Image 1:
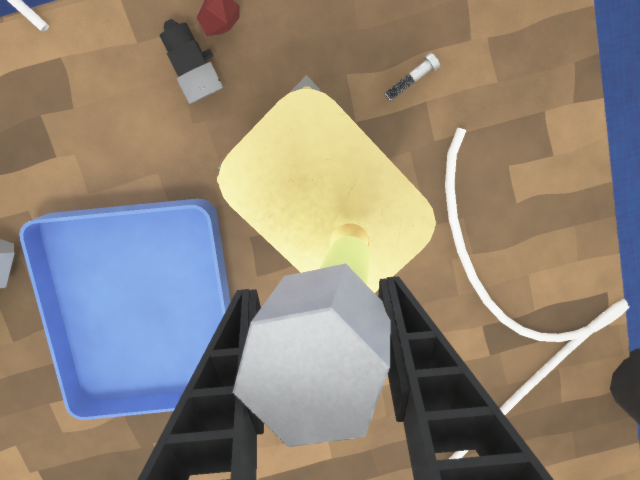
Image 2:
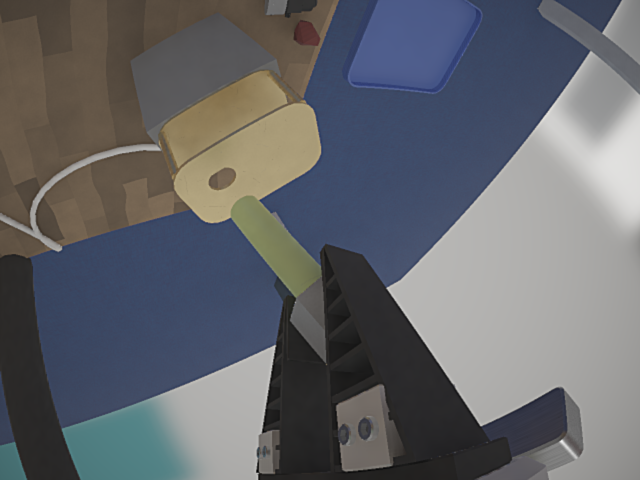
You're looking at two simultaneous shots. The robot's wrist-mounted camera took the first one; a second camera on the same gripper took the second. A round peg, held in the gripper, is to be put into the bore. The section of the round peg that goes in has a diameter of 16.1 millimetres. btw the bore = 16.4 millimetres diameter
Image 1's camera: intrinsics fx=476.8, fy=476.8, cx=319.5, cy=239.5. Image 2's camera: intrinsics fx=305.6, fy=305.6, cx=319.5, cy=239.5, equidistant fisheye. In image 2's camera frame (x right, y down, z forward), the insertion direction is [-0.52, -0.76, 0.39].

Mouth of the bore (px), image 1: [349, 242]
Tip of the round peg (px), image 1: [349, 257]
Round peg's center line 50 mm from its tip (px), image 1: [332, 306]
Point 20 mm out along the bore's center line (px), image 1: [354, 256]
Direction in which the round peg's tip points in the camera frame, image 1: [0.15, -0.23, 0.96]
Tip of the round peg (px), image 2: [244, 208]
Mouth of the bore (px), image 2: [222, 179]
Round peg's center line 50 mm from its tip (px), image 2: [305, 278]
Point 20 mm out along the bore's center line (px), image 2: [236, 204]
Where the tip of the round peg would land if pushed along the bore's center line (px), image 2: [226, 175]
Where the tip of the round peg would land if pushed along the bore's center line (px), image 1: [343, 239]

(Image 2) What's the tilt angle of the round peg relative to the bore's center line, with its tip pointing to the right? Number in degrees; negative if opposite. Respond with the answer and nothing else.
-8

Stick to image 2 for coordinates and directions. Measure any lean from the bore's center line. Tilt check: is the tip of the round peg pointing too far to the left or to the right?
left

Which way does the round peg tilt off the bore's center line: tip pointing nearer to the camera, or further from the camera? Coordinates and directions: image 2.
Further

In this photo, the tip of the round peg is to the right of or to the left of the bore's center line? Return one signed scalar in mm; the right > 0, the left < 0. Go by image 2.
2.7

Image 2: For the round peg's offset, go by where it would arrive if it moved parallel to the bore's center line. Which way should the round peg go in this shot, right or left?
It should go left.

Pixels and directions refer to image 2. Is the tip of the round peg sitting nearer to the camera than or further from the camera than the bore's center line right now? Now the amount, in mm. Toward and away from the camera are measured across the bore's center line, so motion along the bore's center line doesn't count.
Nearer, 1.0 mm

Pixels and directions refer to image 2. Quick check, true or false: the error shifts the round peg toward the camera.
True

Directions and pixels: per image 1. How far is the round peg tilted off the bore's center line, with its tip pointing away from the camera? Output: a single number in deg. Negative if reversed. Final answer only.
5

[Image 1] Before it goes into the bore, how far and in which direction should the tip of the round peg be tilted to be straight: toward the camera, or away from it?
5° toward the camera

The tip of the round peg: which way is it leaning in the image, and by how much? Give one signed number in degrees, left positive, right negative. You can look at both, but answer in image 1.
-9°
